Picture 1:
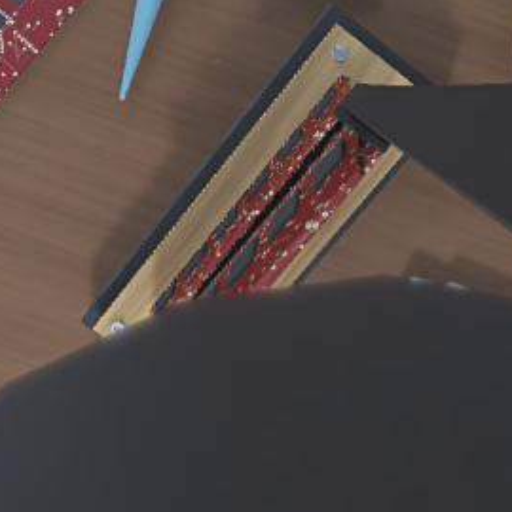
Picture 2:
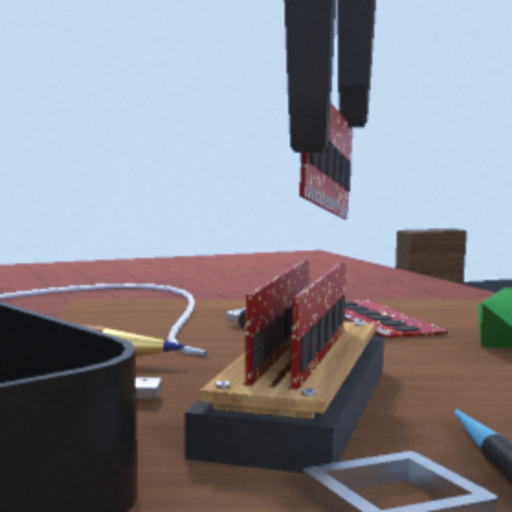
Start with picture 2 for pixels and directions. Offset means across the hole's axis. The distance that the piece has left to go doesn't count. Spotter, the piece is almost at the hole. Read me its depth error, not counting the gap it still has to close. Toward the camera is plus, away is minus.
+1.6 mm
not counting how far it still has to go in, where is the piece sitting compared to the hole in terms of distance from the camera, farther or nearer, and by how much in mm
nearer, 1.6 mm
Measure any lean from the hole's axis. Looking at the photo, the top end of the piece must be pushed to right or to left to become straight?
left
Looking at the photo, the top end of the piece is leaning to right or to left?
right
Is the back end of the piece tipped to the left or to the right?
right
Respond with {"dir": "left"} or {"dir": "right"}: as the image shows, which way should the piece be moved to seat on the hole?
{"dir": "left"}
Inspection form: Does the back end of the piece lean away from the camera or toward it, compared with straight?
The back end leans 9° away from the camera.
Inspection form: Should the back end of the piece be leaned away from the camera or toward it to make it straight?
The back end should be leaned 9° toward the camera.
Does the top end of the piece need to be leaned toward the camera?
Yes
